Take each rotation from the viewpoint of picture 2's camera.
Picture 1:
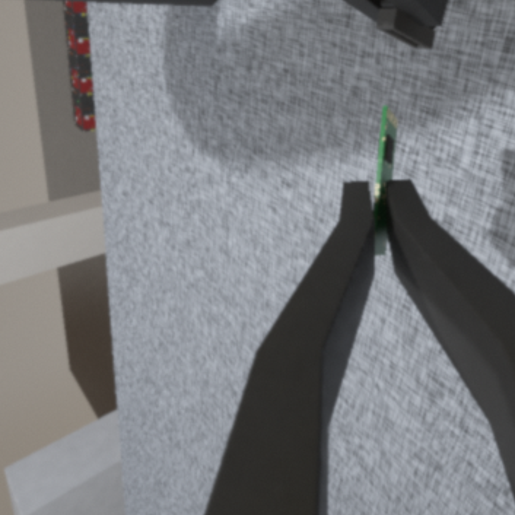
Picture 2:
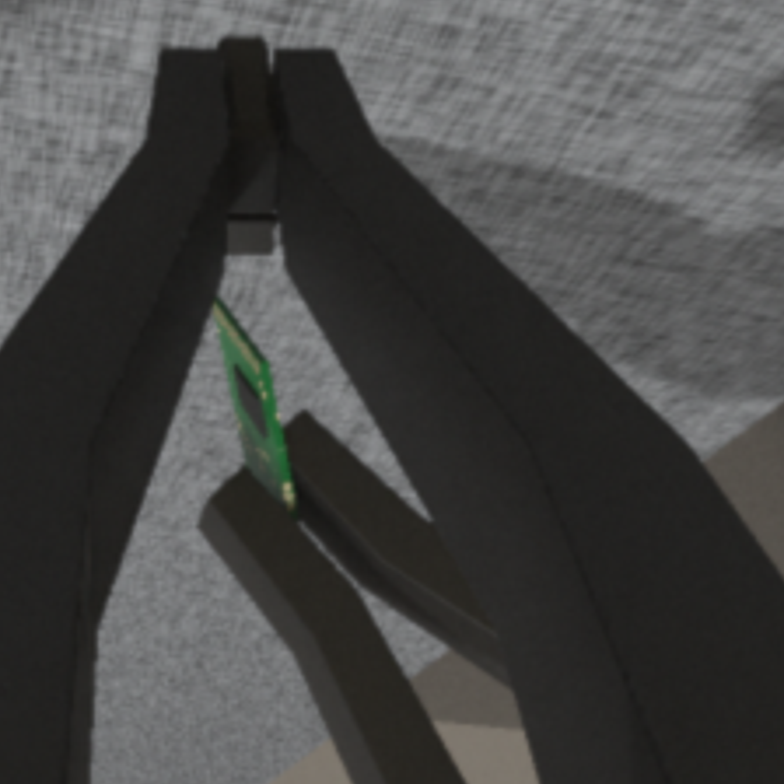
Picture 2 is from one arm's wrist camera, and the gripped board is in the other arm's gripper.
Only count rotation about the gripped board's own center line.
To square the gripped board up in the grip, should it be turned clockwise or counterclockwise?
counterclockwise
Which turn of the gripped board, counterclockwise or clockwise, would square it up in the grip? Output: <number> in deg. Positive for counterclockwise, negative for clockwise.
17
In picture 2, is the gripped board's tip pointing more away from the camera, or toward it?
toward
